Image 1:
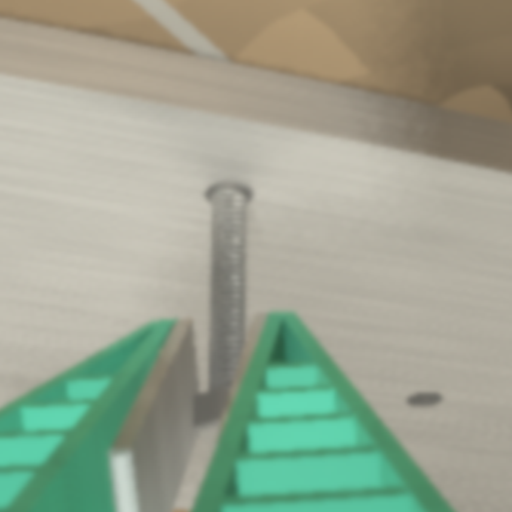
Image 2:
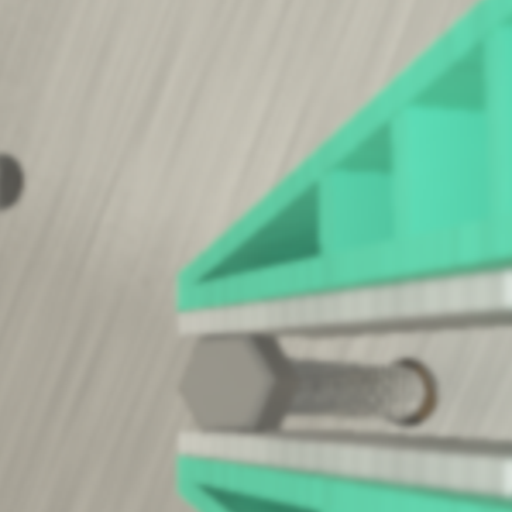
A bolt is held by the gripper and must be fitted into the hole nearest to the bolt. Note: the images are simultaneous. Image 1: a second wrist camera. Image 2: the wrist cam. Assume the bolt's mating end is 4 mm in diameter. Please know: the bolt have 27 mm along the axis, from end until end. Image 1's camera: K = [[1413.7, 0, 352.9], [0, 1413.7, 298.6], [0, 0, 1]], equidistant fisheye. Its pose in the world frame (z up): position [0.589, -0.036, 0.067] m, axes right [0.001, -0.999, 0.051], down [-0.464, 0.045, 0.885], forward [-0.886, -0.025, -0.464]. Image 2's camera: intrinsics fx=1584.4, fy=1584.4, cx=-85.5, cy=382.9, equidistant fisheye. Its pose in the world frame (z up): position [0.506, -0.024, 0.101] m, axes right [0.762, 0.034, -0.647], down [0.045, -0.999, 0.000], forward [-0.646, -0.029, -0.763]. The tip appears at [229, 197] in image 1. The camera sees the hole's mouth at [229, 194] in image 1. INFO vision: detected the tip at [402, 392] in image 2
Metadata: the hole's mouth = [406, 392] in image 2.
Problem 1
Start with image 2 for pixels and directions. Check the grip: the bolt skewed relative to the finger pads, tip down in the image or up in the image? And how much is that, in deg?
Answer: 1° down
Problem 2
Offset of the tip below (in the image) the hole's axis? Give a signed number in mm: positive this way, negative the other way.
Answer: 0
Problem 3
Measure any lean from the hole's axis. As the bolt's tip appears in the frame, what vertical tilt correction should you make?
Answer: Tip tilted up
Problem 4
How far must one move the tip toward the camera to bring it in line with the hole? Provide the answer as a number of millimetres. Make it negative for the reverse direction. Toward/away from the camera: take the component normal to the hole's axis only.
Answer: 0
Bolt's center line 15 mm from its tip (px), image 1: [227, 323]
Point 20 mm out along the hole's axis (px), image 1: [231, 361]
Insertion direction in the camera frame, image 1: [-0.05, -0.88, 0.46]
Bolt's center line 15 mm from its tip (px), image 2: [313, 387]
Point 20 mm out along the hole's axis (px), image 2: [292, 394]
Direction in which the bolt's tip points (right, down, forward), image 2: [0.67, 0.03, 0.74]
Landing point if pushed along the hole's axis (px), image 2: [403, 392]
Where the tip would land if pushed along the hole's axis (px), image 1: [229, 196]
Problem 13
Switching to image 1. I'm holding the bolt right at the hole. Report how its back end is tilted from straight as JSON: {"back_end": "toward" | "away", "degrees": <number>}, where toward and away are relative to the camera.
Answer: {"back_end": "away", "degrees": 2}
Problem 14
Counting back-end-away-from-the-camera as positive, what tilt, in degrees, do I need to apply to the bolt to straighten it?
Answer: -2 degrees
